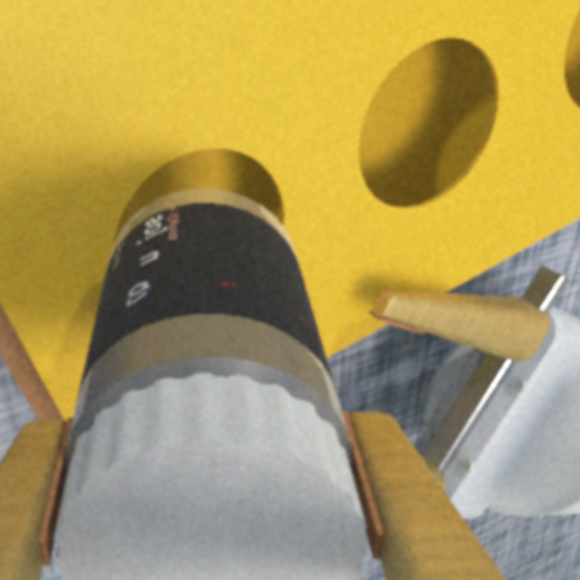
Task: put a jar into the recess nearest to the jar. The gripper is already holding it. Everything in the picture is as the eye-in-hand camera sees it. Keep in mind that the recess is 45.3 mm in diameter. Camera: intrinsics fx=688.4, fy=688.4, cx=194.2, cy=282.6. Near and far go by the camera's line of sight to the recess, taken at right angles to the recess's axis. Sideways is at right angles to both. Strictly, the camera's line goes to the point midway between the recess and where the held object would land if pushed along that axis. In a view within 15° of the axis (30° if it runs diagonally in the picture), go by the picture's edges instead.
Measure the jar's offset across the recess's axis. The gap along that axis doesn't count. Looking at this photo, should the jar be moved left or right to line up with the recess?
It should be moved right.
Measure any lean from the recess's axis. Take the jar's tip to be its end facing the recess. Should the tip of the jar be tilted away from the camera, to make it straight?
No
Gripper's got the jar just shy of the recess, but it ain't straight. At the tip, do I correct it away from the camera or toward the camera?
Toward
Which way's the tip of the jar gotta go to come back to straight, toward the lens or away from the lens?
Toward
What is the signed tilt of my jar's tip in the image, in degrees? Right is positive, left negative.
18.2°
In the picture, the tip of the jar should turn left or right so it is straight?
left
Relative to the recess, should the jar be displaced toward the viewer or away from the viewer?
Away from the viewer
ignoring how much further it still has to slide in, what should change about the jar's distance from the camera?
make it farther
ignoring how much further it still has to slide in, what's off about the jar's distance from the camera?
it's too close
